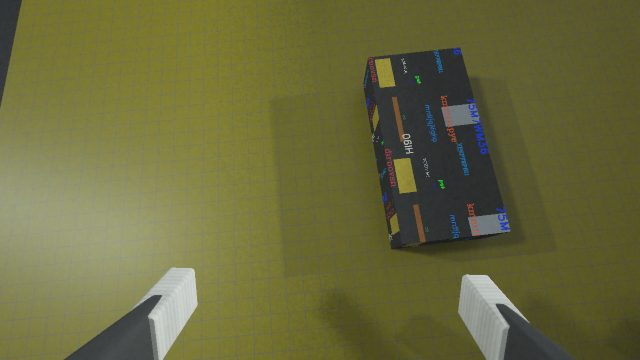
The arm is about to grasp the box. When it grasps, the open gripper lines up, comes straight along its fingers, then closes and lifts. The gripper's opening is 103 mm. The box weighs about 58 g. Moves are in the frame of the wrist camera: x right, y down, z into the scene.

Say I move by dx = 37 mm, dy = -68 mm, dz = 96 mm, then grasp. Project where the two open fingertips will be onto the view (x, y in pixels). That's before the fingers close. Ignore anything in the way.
(303, 142) and (455, 144)

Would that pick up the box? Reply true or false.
false

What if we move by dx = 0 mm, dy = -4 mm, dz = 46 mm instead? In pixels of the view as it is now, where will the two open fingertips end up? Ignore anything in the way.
(228, 253) and (423, 257)

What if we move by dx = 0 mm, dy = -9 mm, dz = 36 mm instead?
(223, 247) and (430, 251)

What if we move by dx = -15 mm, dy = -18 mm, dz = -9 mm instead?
(147, 247) and (429, 253)

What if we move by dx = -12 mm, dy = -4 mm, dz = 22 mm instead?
(187, 262) and (412, 268)

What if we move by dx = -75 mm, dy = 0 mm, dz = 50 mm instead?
(92, 258) and (281, 262)

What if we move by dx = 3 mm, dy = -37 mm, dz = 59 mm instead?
(239, 190) and (422, 193)
